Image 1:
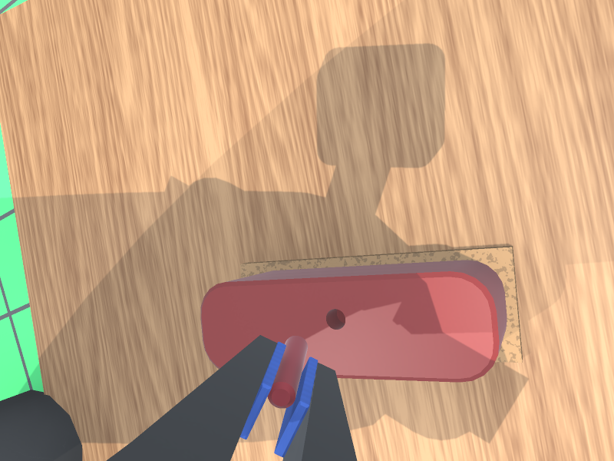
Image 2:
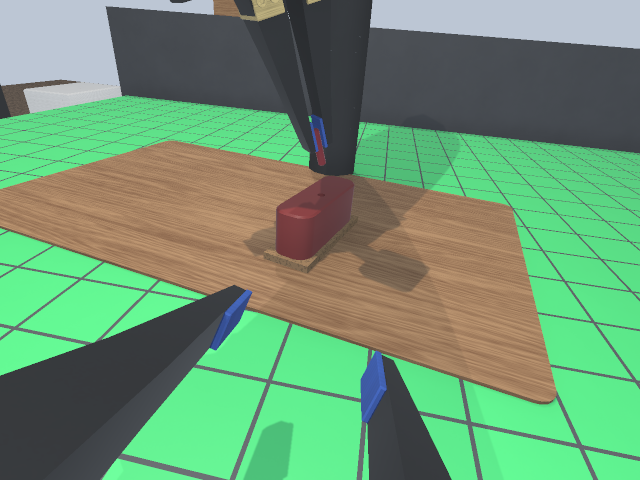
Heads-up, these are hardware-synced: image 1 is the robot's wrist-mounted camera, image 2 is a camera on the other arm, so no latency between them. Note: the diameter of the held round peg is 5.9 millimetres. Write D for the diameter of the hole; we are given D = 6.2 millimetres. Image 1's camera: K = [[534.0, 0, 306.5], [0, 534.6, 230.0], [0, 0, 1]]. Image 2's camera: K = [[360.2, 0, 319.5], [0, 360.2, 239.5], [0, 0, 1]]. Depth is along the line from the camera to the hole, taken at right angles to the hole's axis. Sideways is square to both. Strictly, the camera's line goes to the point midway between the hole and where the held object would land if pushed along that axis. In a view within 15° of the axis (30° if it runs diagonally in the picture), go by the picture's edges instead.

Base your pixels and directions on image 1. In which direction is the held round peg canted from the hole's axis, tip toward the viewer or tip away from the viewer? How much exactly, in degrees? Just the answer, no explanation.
12° away
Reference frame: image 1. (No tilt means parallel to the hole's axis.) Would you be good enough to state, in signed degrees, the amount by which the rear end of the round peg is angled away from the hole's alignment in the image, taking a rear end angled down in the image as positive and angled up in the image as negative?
+15°
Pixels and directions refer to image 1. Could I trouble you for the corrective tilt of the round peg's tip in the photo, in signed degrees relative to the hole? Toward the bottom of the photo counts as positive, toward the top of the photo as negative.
+15°
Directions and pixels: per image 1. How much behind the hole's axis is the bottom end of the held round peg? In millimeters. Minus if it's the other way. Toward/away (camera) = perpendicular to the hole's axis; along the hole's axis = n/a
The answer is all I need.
3
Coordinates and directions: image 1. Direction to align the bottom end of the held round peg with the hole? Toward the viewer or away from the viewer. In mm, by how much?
3 mm toward
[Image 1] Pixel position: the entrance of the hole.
(335, 319)
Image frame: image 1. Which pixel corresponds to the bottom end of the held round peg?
(296, 345)
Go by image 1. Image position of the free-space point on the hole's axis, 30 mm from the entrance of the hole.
(292, 343)
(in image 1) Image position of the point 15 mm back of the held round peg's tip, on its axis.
(289, 369)
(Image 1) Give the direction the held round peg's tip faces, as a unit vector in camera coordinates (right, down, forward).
[0.10, -0.16, 0.98]
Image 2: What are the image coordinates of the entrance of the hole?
(321, 194)
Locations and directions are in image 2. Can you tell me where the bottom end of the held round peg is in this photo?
(322, 164)
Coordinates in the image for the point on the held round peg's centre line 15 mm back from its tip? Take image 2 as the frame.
(318, 146)
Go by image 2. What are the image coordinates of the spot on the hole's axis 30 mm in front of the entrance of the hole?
(324, 157)
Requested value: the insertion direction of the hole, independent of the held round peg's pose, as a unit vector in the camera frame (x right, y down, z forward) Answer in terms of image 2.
[-0.07, 0.87, 0.49]
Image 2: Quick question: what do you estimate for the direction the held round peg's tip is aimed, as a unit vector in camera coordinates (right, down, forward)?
[0.20, 0.74, 0.64]
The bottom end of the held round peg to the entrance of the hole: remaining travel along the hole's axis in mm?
24 mm
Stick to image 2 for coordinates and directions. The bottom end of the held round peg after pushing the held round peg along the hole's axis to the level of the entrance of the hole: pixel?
(320, 193)
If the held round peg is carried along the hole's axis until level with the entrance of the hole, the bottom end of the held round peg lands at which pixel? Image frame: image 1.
(330, 326)
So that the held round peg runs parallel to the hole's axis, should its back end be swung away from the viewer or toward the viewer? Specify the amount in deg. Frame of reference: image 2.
13° away
